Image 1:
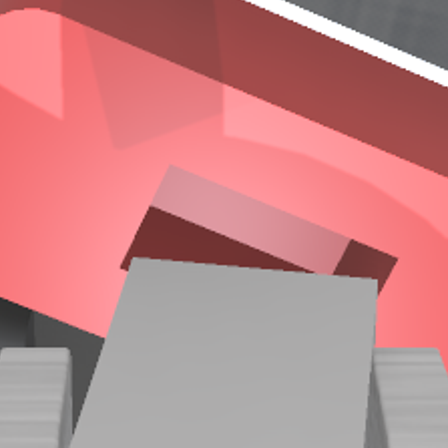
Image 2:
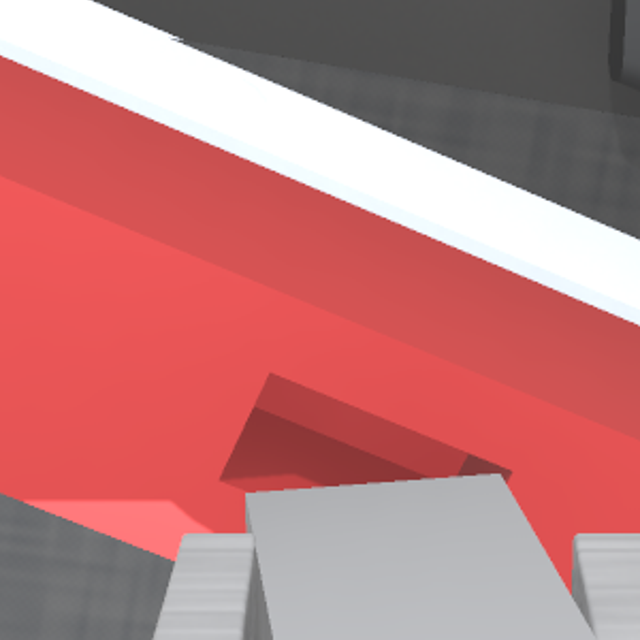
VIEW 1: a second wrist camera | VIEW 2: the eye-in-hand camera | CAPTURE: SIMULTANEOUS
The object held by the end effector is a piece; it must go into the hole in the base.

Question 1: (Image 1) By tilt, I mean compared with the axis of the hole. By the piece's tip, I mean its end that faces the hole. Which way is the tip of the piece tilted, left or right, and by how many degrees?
Right, 10 degrees
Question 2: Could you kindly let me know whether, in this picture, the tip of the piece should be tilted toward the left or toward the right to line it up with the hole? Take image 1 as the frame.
The tip should be tilted toward the left.
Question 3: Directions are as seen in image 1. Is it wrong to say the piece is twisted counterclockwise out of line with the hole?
No
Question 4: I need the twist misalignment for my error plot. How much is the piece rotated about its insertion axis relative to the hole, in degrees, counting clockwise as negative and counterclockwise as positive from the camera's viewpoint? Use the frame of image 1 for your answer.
24°
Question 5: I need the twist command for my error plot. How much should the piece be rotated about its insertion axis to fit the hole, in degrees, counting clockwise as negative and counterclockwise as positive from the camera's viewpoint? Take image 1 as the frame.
-24°
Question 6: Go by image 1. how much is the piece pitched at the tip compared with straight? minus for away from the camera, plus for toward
+6°
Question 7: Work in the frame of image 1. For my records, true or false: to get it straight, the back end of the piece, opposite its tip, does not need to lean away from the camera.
True
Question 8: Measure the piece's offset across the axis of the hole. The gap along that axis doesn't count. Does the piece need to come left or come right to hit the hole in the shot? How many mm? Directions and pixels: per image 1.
Right, 1 mm
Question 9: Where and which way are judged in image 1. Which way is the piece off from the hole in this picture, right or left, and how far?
Left, 1 mm
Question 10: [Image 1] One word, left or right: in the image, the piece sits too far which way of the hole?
left
